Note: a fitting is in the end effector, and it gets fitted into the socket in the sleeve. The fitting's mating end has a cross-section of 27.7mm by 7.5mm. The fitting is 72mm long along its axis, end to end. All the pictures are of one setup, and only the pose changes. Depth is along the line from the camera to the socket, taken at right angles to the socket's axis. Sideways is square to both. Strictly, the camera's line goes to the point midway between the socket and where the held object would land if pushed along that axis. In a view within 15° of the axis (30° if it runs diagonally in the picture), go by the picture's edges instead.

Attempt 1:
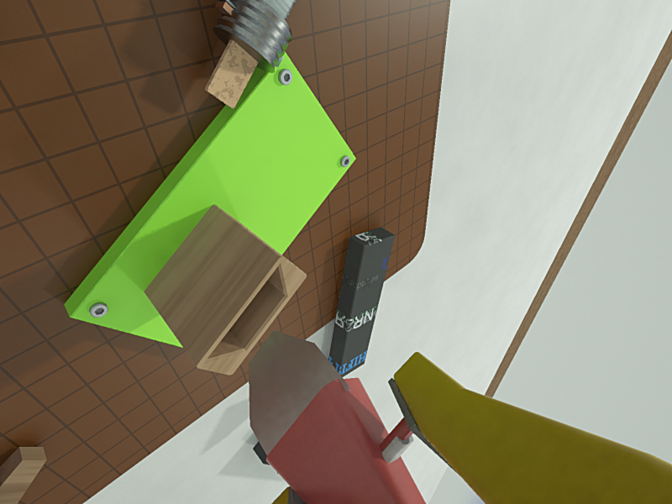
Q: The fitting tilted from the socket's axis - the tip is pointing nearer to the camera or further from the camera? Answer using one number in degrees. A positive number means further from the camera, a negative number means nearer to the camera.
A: -5.3
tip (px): (264, 347)
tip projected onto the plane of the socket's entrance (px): (241, 321)
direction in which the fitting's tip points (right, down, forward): [-0.60, -0.57, 0.55]

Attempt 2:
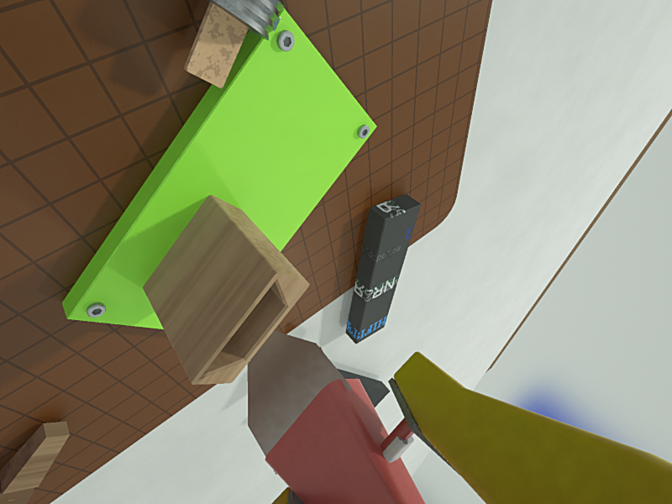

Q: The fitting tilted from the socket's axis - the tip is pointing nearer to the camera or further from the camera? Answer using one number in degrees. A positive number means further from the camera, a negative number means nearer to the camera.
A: 0.0
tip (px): (264, 347)
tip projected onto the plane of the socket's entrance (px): (254, 332)
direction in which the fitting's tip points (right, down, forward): [-0.60, -0.57, 0.55]
